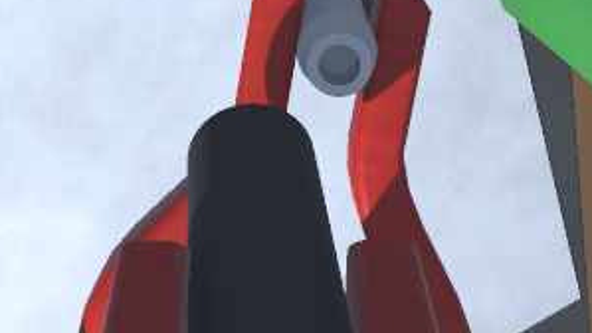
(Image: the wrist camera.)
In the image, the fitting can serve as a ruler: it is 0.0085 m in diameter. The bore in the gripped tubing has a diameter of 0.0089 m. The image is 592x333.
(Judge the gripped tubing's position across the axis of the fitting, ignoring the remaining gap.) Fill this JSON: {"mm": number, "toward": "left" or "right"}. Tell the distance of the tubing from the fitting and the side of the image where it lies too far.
{"mm": 9.1, "toward": "left"}
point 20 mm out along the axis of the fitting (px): (351, 125)
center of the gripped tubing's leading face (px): (251, 158)

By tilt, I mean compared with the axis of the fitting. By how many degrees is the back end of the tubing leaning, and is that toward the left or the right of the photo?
4°, toward the right.

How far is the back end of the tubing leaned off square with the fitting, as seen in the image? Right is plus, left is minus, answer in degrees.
4°
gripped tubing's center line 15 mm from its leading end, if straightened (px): (245, 215)
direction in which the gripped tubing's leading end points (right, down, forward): [-0.13, -0.48, 0.87]

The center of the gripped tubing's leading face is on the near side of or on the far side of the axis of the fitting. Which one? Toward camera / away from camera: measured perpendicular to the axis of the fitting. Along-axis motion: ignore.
far side

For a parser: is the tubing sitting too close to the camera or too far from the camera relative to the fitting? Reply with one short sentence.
It is too far from the camera.

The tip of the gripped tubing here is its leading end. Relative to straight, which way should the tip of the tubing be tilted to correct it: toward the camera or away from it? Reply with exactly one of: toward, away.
away
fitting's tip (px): (339, 65)
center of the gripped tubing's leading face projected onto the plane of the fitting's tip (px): (251, 154)
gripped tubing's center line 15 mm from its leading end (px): (260, 242)

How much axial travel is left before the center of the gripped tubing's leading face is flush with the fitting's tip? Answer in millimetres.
Can't tell exactly from nearly end-on: about 0 to 9 mm. A side view would settle it.
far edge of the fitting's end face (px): (340, 97)
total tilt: 11°
